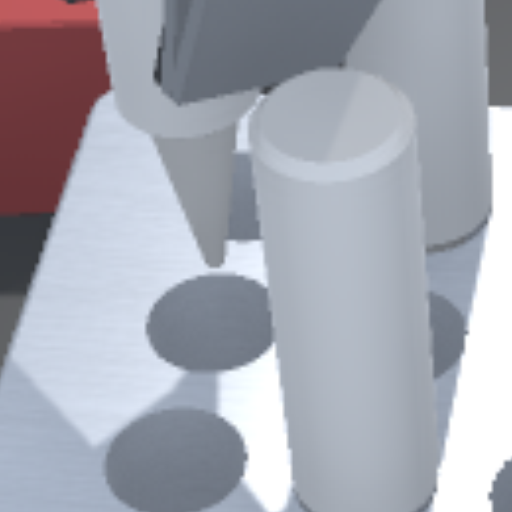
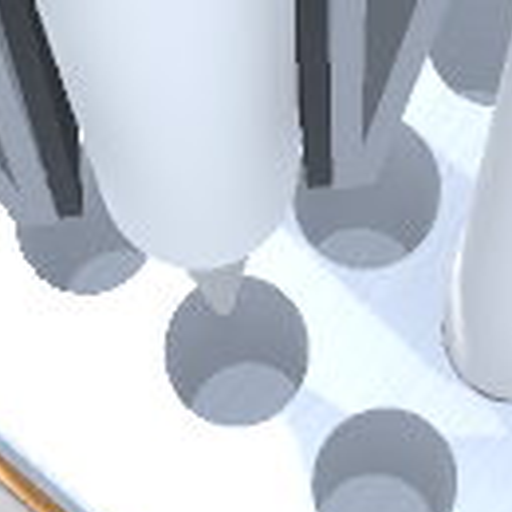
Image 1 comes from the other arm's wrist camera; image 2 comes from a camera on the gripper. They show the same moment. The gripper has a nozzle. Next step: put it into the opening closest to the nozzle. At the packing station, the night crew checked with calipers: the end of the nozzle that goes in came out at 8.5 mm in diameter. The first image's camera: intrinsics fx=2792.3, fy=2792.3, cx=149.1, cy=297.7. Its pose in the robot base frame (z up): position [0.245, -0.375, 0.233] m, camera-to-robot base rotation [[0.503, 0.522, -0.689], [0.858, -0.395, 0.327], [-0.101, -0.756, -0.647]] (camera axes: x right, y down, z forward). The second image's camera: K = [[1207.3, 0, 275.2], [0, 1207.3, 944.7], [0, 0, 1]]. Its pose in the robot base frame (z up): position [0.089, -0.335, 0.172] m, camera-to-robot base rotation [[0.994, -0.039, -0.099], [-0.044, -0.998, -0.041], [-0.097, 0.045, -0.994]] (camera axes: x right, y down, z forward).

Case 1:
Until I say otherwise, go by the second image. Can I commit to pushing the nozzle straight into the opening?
Yes. It's lined up and straight, so slide it straight in.
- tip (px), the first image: (215, 261)
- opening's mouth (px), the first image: (214, 322)
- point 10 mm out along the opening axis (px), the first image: (202, 242)
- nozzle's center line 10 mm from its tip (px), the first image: (202, 178)
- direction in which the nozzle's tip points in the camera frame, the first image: [0.13, 0.69, 0.71]
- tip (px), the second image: (223, 303)
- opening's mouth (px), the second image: (236, 351)
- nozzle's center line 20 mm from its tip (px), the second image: (199, 167)
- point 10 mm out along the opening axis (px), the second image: (227, 300)
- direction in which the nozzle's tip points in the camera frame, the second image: [0.03, -0.11, 0.99]
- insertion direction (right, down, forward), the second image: [0.03, -0.10, 0.99]
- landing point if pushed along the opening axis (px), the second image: (229, 337)
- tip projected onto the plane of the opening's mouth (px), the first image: (222, 313)
